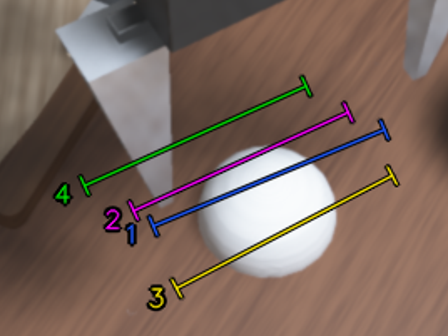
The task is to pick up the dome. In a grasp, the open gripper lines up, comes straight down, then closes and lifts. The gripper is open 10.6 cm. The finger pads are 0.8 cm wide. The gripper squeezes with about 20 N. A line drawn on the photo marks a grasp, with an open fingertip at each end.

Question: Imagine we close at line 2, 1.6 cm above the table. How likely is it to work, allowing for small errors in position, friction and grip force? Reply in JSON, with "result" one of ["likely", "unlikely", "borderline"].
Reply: {"result": "unlikely"}
